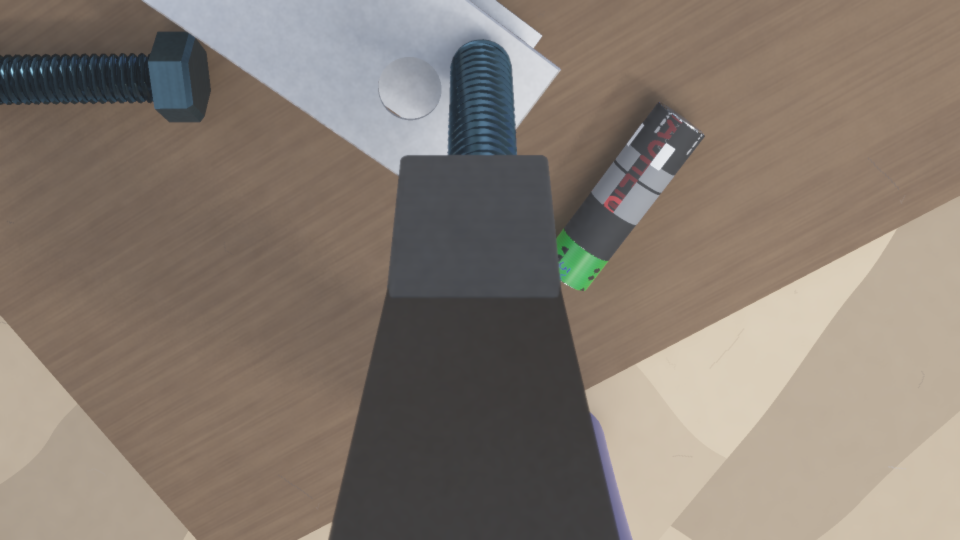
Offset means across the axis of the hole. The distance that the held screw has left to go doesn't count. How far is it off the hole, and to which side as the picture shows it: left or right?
14.0 mm to the right

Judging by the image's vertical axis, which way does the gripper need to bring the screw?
Down

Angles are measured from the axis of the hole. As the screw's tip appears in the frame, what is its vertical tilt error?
Tip tilted up
